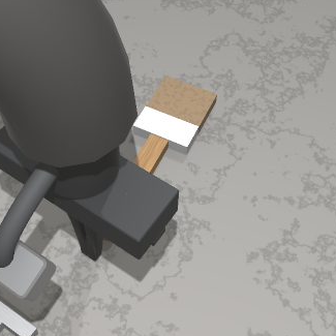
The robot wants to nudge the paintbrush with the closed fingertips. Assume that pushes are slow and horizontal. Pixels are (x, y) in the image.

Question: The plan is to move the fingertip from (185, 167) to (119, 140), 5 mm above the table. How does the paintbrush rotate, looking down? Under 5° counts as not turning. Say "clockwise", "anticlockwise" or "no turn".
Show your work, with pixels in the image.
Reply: In the image, it goes mostly left.
The center of mass is at (160, 138).
The push's line passes below the center of mass.
Pushing left, below the center of mass, turns it clockwise.
Answer: clockwise
